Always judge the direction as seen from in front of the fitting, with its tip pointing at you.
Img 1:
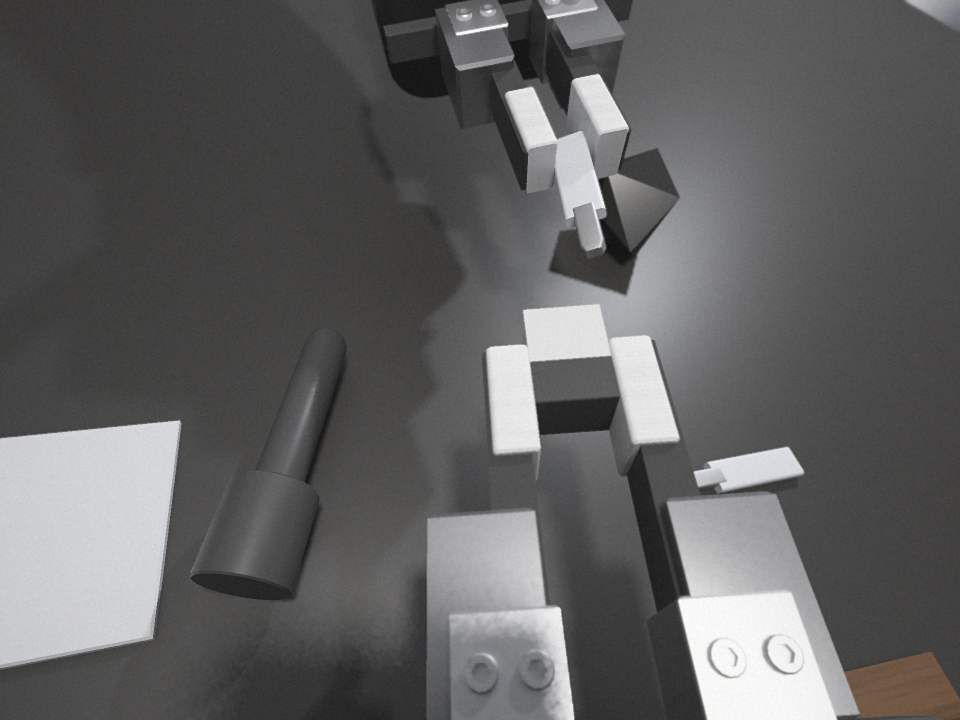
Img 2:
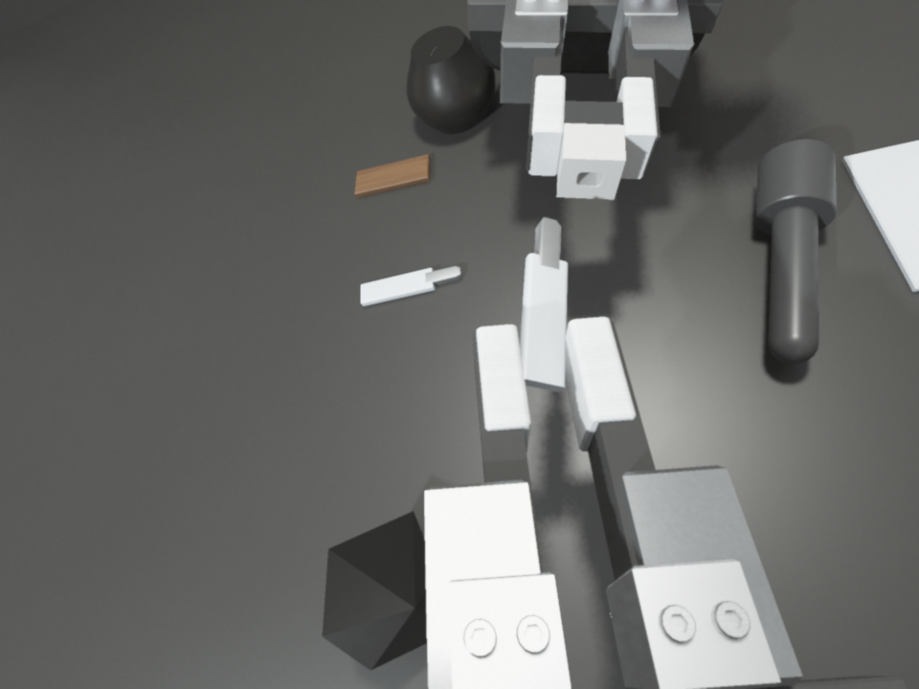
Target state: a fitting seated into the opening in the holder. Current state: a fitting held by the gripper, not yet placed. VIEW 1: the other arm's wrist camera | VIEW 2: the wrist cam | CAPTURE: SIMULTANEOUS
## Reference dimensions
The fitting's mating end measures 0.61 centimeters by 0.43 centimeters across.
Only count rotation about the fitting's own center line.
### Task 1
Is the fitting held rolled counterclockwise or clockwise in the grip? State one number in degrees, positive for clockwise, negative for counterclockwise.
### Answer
-17
